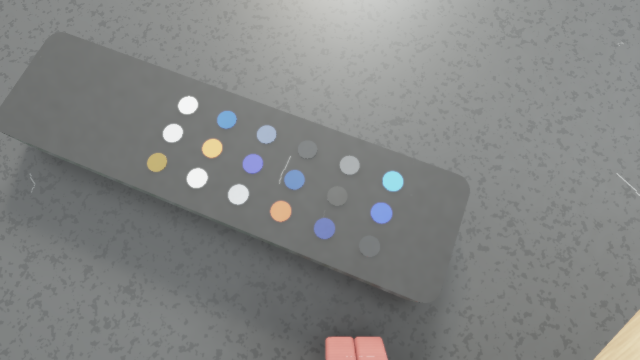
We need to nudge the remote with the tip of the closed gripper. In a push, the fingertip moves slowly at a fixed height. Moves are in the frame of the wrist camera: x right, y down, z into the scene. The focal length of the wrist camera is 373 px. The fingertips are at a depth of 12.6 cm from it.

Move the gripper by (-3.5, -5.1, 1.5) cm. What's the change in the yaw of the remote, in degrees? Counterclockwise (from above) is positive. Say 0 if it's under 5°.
13

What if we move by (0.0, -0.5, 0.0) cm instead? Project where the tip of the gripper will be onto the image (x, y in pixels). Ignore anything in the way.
(353, 337)

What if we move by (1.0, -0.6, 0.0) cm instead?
(384, 336)
